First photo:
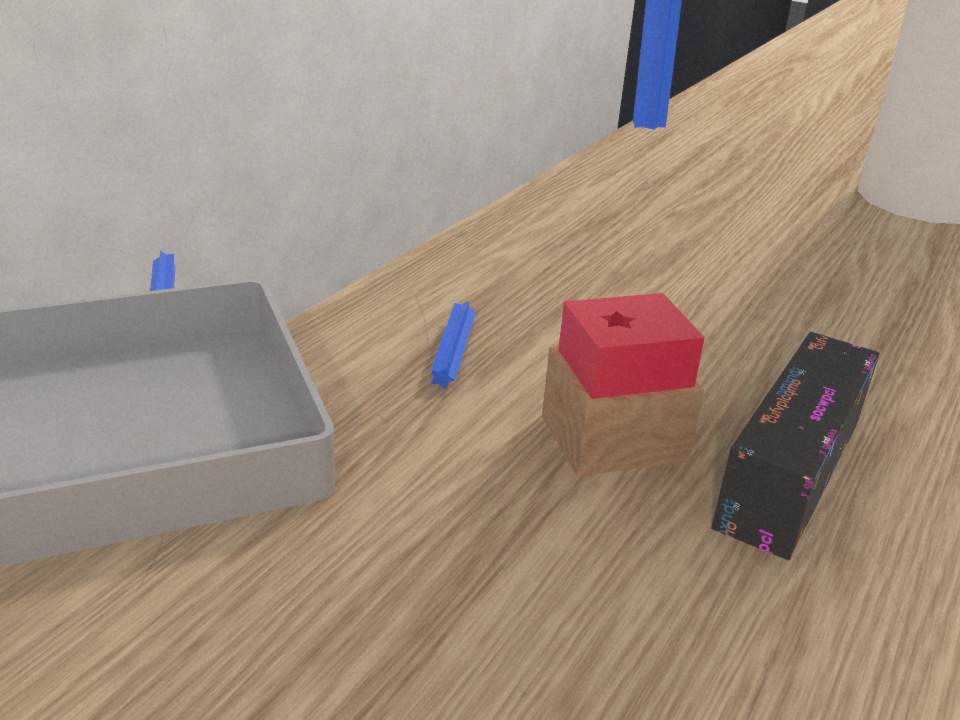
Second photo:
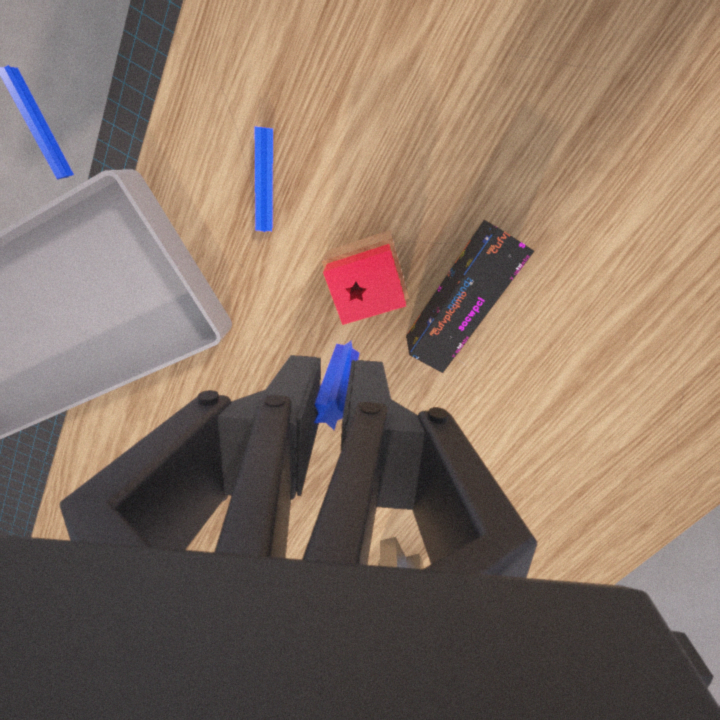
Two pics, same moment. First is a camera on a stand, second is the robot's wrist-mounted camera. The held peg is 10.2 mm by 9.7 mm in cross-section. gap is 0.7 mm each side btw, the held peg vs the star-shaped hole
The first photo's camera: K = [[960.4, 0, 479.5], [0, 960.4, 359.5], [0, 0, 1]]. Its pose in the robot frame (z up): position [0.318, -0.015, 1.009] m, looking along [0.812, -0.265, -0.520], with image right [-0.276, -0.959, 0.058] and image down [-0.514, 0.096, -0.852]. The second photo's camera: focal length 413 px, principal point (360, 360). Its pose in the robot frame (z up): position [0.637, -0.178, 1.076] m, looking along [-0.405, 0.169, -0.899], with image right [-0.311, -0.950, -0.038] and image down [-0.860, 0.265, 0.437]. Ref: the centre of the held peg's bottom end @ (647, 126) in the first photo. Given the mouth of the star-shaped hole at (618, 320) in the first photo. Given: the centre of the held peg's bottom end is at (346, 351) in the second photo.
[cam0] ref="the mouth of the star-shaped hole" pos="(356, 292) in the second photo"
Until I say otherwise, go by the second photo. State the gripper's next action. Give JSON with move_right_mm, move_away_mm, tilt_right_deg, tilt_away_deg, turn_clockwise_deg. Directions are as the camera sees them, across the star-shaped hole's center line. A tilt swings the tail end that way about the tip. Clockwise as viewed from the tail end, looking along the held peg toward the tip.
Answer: {"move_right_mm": 0.0, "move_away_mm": -4.8, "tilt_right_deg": 2, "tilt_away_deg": 6, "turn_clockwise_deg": -21}
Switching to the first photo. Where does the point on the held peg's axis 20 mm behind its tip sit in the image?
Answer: (655, 56)
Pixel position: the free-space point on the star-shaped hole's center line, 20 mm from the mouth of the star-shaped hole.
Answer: (626, 267)
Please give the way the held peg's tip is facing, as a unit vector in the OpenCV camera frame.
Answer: [-0.05, 0.91, 0.42]
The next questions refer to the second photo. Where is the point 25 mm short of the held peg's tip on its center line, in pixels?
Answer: (340, 373)
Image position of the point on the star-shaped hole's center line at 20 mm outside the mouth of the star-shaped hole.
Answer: (354, 303)
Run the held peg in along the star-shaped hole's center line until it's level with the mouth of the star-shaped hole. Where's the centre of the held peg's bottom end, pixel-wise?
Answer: (354, 300)
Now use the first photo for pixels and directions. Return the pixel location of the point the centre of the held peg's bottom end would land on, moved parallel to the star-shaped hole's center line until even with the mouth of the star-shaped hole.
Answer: (617, 326)
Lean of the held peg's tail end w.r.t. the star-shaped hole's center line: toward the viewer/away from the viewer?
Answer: Away
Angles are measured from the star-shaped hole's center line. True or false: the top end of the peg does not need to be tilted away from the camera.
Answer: True
